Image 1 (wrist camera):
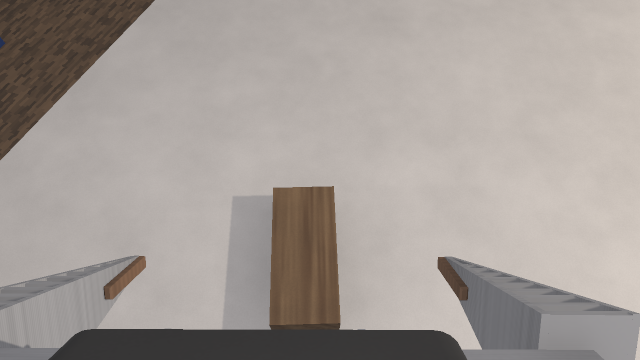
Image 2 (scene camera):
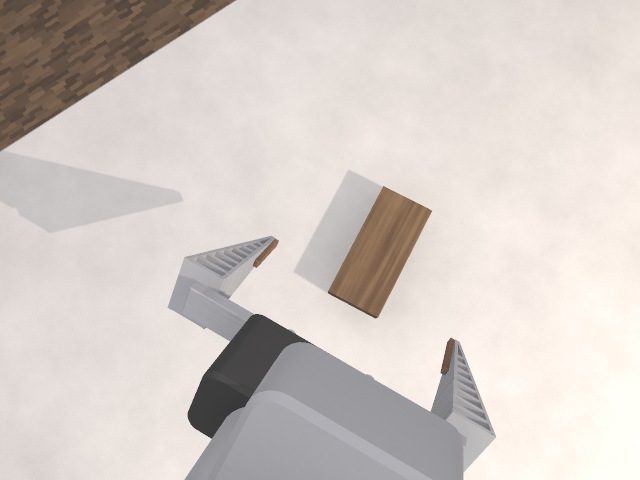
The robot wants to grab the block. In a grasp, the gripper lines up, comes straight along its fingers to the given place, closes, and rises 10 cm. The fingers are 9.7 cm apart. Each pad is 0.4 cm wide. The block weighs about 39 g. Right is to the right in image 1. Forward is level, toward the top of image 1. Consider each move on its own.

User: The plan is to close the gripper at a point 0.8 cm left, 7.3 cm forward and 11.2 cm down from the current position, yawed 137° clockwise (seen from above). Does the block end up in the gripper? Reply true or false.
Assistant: false

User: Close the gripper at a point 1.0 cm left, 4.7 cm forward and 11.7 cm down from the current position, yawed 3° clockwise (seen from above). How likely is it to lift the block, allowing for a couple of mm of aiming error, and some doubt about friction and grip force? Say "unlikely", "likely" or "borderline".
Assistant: likely

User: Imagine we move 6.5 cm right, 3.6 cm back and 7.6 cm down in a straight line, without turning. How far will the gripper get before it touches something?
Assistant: All the way
